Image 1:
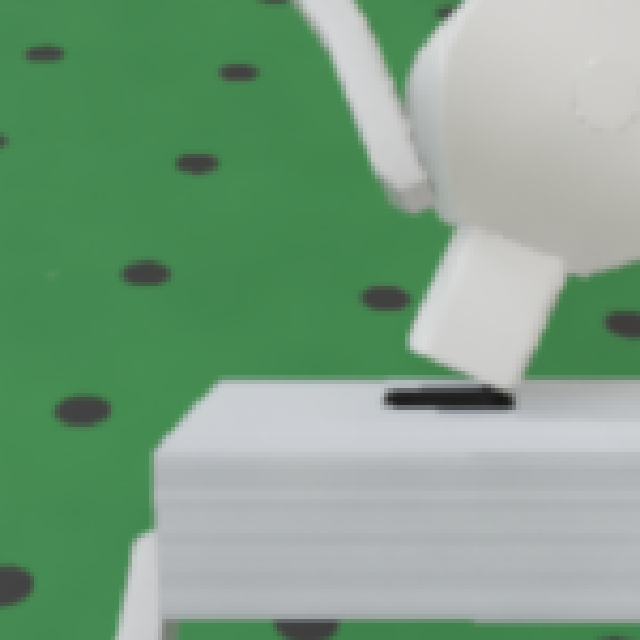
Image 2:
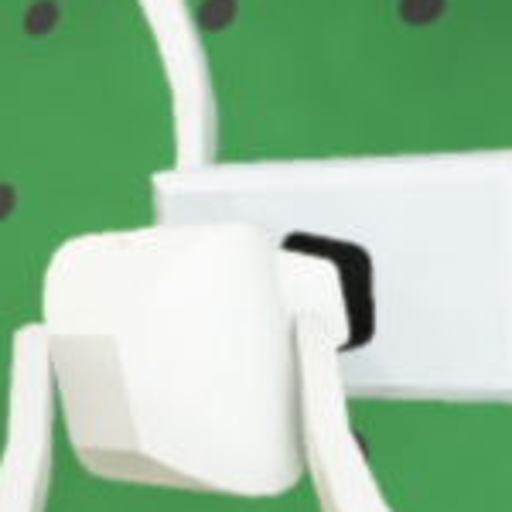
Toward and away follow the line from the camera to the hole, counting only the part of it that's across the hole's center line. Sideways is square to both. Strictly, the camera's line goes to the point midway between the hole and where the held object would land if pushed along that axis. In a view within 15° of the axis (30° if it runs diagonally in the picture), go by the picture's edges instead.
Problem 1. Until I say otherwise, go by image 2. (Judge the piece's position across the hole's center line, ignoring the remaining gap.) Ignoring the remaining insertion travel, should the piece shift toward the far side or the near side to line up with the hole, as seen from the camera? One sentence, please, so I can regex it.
It should shift toward the near side.

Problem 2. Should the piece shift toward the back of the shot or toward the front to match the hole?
Toward the front

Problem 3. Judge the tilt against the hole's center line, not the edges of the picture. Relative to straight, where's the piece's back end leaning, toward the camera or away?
It's leaning away from the camera.

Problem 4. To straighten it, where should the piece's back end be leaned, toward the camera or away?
It should be leaned toward the camera.

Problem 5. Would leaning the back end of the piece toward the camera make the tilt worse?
No

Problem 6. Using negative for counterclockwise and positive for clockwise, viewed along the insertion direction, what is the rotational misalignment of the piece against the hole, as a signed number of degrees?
-6.4°

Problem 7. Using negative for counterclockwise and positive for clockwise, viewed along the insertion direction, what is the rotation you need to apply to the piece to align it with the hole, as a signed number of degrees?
+6.4°

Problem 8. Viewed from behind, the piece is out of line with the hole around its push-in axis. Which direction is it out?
Counterclockwise
